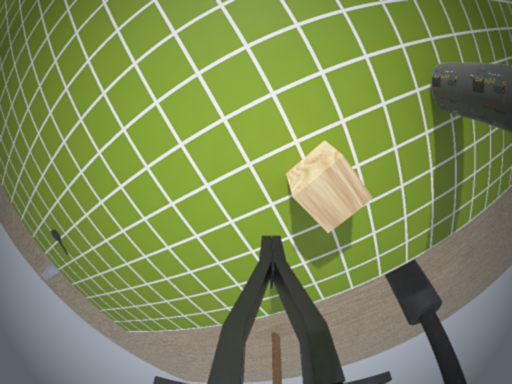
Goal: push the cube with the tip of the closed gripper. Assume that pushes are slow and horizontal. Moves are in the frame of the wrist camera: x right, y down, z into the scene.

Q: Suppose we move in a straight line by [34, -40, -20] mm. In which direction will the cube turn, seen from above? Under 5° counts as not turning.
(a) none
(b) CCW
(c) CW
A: c
